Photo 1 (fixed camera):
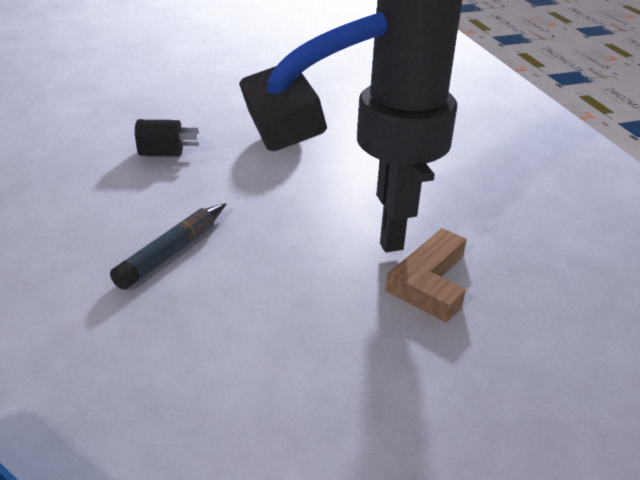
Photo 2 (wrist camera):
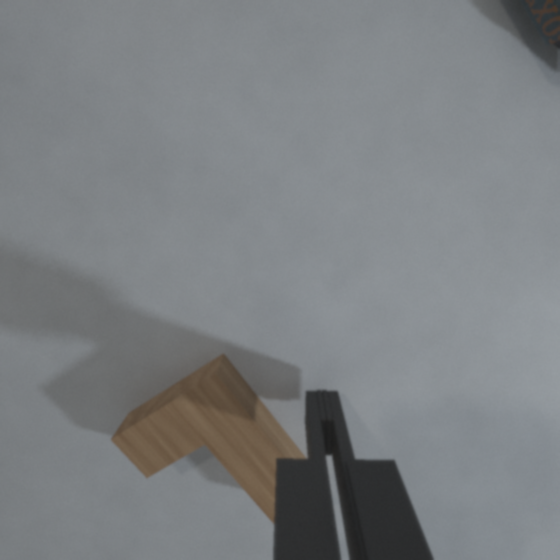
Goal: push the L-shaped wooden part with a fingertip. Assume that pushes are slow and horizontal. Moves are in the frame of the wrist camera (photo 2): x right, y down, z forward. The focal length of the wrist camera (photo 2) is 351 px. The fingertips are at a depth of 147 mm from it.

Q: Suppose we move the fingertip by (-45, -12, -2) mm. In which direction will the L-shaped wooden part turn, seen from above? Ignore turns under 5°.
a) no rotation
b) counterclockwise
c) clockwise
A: b

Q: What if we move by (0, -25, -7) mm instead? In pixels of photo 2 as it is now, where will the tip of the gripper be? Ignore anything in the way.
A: (323, 349)
